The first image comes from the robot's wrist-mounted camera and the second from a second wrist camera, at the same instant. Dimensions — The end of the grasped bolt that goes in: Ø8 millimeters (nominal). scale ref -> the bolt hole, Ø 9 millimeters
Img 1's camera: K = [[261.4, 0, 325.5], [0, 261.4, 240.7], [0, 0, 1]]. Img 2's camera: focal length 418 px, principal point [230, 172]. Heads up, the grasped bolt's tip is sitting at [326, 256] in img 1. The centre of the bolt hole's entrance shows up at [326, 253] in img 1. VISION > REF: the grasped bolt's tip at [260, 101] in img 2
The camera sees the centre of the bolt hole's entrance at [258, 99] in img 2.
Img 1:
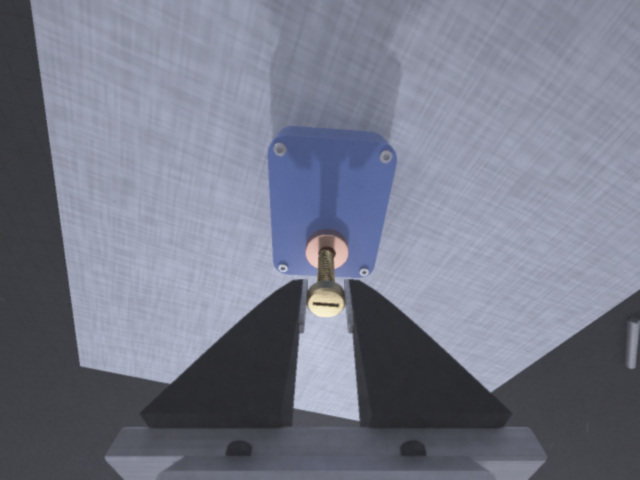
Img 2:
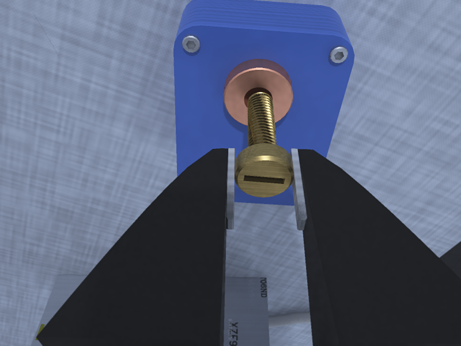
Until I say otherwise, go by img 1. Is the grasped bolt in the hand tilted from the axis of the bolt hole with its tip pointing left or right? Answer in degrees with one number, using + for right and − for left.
0
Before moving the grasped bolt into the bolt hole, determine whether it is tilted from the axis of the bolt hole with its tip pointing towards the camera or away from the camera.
away
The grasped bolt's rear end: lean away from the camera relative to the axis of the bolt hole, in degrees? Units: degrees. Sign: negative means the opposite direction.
-3
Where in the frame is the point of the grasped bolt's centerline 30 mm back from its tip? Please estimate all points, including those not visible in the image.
[326, 298]
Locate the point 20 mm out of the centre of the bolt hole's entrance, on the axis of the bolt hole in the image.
[327, 280]
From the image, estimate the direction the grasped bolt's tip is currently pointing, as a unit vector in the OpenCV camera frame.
[0.00, -0.50, 0.86]
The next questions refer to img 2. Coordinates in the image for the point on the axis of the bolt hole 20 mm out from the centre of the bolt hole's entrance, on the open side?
[259, 139]
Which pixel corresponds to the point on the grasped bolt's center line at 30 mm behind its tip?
[263, 169]
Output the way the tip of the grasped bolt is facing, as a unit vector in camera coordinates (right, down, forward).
[0.02, -0.71, 0.71]
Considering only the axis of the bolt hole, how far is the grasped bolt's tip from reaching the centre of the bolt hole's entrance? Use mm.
1.8 mm
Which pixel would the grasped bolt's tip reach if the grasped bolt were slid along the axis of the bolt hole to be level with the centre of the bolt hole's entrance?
[259, 98]
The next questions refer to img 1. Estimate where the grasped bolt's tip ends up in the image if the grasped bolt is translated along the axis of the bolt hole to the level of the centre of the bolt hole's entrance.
[326, 254]
